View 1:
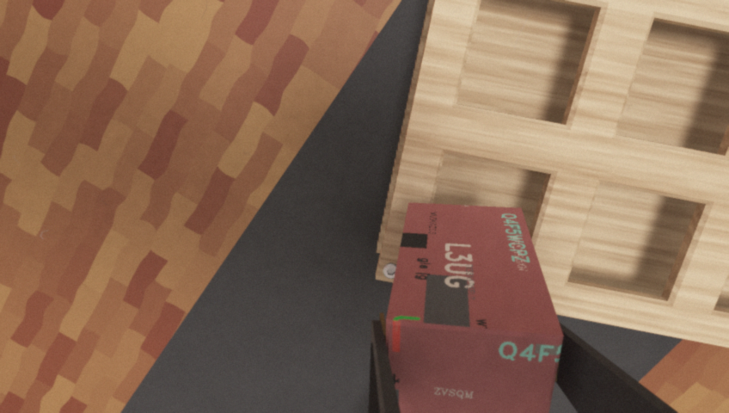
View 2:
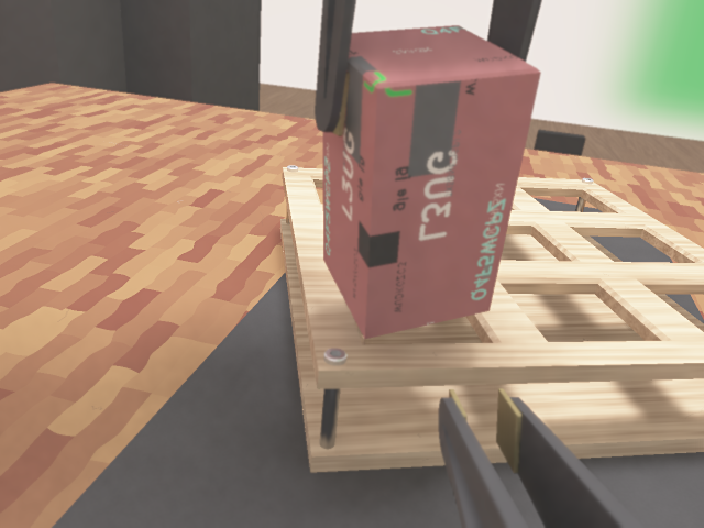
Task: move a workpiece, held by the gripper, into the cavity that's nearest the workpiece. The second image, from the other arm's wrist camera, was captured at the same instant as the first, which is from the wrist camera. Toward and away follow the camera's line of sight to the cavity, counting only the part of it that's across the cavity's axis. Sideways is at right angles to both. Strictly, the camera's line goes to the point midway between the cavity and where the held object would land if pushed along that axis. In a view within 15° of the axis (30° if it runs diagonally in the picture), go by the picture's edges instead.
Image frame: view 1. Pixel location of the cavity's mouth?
[485, 216]
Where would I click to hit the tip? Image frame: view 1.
[460, 252]
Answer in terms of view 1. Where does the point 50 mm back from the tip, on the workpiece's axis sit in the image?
[463, 335]
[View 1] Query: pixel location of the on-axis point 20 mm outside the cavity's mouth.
[496, 231]
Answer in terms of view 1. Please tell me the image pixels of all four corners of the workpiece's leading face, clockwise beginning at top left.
[410, 203], [518, 208], [507, 299], [408, 291]
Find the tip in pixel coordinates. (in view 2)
[402, 286]
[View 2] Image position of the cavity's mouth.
[414, 306]
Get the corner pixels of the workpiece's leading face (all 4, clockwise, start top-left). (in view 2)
[326, 262], [430, 243], [485, 311], [366, 338]
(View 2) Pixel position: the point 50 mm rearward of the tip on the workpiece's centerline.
[415, 139]
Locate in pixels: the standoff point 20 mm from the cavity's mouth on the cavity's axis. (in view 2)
[423, 255]
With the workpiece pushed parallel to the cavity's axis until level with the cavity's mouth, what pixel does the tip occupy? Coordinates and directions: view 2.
[396, 325]
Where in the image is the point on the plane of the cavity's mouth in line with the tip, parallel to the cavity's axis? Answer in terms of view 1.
[454, 239]
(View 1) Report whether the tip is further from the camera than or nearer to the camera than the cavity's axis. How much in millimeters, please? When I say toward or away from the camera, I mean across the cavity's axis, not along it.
Further, 2.7 mm
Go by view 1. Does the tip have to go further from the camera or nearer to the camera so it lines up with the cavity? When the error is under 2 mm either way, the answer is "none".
Nearer
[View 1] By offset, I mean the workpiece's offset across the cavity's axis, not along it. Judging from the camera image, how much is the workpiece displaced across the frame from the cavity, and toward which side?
15.4 mm toward the left
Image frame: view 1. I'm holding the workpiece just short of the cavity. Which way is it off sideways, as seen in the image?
Left.
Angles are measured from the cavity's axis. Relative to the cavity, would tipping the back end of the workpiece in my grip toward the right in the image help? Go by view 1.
Yes
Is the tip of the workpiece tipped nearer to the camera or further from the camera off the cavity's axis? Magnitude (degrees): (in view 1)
Nearer, 3.7°
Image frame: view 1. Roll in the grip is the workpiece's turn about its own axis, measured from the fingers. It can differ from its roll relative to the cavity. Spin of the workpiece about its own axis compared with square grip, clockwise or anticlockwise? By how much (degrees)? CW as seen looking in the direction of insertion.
Anticlockwise, 1.4°
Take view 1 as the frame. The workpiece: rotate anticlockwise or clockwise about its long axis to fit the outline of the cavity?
Clockwise
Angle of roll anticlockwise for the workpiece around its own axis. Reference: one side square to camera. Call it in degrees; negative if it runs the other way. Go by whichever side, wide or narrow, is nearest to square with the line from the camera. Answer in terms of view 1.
-5.8
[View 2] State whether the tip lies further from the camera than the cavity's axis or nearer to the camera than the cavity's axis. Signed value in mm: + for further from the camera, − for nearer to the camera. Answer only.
-14.8
